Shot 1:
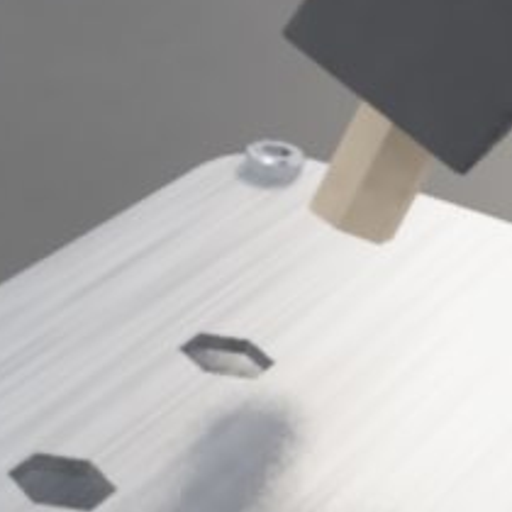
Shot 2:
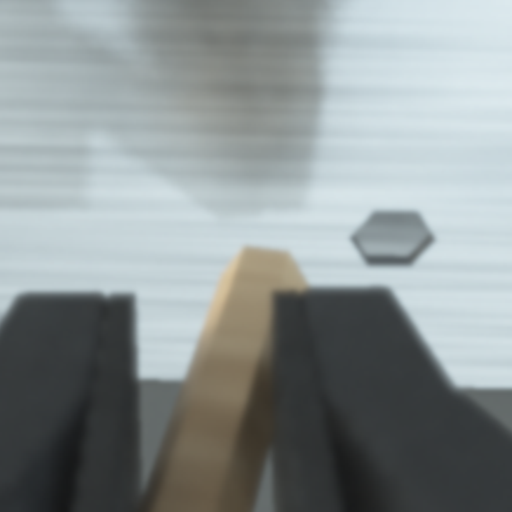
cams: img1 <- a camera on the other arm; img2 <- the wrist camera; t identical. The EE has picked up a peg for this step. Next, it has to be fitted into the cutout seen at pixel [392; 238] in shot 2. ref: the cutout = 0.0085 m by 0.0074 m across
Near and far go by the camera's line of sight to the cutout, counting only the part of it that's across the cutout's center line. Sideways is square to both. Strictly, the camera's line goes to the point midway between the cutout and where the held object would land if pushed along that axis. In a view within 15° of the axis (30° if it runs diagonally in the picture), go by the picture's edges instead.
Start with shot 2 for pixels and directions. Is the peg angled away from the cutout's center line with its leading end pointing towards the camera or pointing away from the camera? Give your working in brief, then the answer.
Leading end at (265,280)
20 mm back along its center line: (221,426)
If it were straight, that would be at (271,458)
The difference has a component of 29.3 px towards the camera
At about 8.37 px/mm, that's 29.3 / 8.37 = 3.5 mm
Its back end leans asin(3.5 / 20) = 10° that way, so its leading end points away from the camera
=> away
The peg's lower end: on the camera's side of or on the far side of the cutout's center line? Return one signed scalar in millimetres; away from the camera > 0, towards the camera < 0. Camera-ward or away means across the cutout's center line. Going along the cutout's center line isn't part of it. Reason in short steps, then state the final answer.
Shot 2: leading end at (265,280), cutout at (392,238)
Shot 1: leading end at (350,224), cutout at (227,355)
Let g be the gap along the axis, d the offset away from shot 2's camera, and s the offset to the right in shot 2
s ≈ -12.2 mm
In shot 2 it looks 2.3 mm out along the axis: 0.68 g + 0.73 d + 0.05 s = 2.3
In shot 1 it looks 7.3 mm across the axis (right is positive): -0.98 d - 0.2 s = 7.3
Solving: g = 9.6 mm, d = -5.0 mm
=> -5.0
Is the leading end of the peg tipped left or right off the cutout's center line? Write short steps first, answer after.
Leading end at (265,280)
20 mm back along its center line: (221,426)
If it were straight, that would be at (271,458)
The difference has a component of 45.7 px left
At about 12.71 px/mm, that's 45.7 / 12.71 = 3.6 mm
Its back end leans asin(3.6 / 20) = 10° that way, so its leading end points right
=> right
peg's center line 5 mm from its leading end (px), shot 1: (377,172)
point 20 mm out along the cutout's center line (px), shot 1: (282,139)
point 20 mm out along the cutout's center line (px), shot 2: (415,397)
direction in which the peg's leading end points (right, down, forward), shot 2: [0.22, -0.46, 0.86]
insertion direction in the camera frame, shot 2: [0.02, -0.60, 0.80]
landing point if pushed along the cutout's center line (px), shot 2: (263,211)
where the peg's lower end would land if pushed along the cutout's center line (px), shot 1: (322,319)
